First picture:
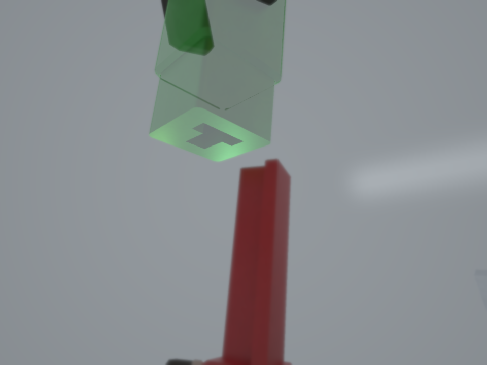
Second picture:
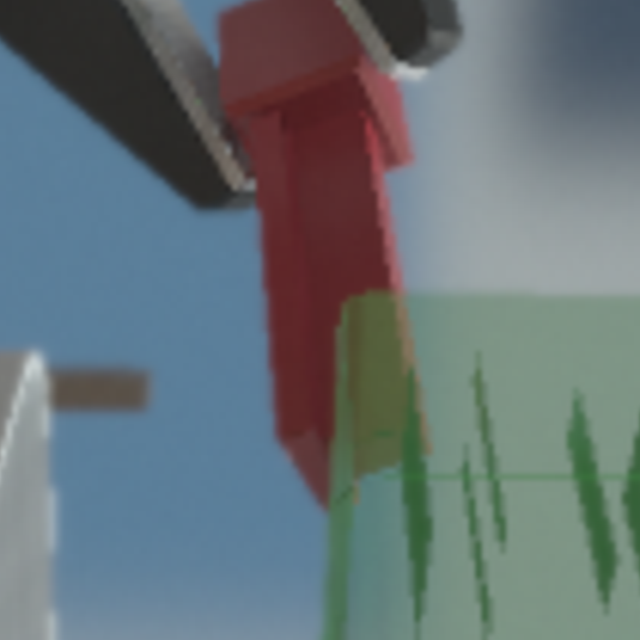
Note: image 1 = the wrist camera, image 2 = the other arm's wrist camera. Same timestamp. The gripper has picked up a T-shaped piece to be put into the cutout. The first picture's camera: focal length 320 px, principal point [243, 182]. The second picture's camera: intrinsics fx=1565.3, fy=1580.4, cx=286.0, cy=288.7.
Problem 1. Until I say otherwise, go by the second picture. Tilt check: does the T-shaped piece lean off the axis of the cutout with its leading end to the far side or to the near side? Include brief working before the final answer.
Leading end at [362, 461]
50 mm back along its center line: [311, 68]
If it were straight, that would be at [332, 84]
The difference has a component of 19.6 px to the near side
At about 8.79 px/mm, that's 19.6 / 8.79 = 2.2 mm
Its tail end leans asin(2.2 / 50) = 3° that way, so its leading end points to the far side
Answer: far side
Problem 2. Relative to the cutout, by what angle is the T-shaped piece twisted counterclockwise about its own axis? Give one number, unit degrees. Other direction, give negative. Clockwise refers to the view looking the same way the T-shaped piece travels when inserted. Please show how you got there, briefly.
Across its leading end, its midline runs from [301, 481] to [424, 440]
Matched to the cutout, that would run from [295, 463] to [427, 458]
So it's rolled about 24° clockwise
Answer: -24
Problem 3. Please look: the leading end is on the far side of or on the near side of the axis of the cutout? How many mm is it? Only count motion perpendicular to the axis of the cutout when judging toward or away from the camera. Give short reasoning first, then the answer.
The second picture: leading end at [362, 461], cutout at [489, 412]
The first picture: leading end at [263, 168], cutout at [209, 139]
Let g be the gap along the axis, d the offset away from the second picture's camera, and s the offset to the right in the second picture
s ≈ -9.2 mm
In the second picture it looks -2.1 mm out along the axis: 0.71 g - 0.7 d - 0.04 s = -2.1
In the first picture it looks 4.8 mm out along the axis: 0.91 g + 0.27 d + 0.3 s = 4.8
Solving: g = 5.6 mm, d = 9.2 mm
Answer: far side, 9.2 mm
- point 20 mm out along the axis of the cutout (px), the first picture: [197, 227]
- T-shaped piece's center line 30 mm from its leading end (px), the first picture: [253, 312]
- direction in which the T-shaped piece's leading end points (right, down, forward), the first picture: [0.09, -0.93, 0.35]
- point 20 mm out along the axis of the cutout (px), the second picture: [457, 225]
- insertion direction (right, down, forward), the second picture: [0.02, 0.65, -0.76]
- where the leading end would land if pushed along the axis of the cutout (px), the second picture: [366, 518]
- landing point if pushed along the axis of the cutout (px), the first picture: [265, 146]
